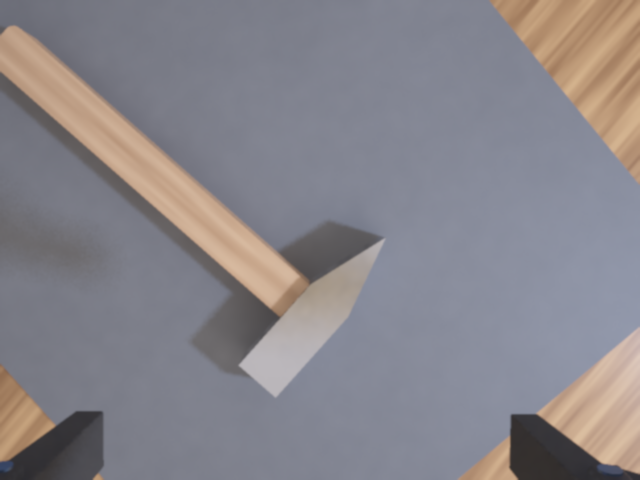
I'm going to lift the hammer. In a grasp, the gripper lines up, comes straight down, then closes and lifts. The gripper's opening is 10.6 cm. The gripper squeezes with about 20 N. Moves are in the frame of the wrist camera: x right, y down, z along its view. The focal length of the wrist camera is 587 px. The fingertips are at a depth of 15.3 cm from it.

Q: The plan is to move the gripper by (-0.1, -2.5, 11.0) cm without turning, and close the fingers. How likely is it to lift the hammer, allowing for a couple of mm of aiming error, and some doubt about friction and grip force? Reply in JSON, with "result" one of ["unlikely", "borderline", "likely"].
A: {"result": "likely"}

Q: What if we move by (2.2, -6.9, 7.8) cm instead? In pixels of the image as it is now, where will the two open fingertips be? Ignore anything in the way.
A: (232, 197) and (501, 200)

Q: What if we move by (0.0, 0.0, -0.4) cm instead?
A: (97, 444) and (514, 447)

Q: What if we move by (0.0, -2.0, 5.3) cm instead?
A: (159, 331) and (461, 334)

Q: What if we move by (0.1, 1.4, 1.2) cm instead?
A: (122, 475) and (498, 477)
